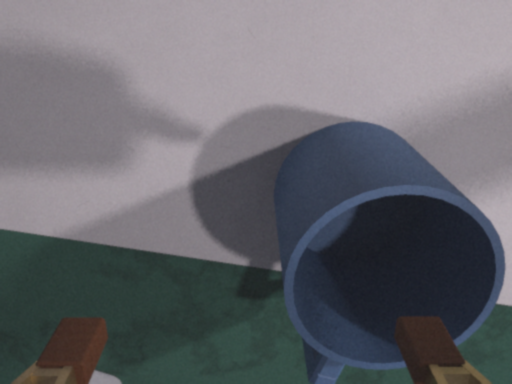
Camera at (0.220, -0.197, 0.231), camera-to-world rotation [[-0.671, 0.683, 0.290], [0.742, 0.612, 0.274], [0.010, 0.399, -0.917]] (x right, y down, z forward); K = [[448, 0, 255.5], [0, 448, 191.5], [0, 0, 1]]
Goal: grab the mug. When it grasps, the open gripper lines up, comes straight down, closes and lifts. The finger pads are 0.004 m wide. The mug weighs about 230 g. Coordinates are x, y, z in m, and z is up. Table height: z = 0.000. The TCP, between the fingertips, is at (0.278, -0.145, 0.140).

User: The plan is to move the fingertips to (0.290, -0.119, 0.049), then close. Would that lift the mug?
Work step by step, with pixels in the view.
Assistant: Open fingertips: (197, 242) and (355, 242)
Their height above the table: 0.049 m
Way in: clear.
The fingers overlap it by 0.038 m from their tips.
Width at the pads: 0.003 m
Once gripped, the pads press on it head-on.
Weight: about 230 g
Center of mass: (358, 235), 0.039 m horizontally from the middle of where it's gripped
The pads can hold that.
Answer: Yes

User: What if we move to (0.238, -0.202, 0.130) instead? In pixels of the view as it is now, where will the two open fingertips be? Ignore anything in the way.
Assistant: (11, 48) and (352, 49)

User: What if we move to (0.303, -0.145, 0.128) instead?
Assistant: (69, 351) and (319, 350)
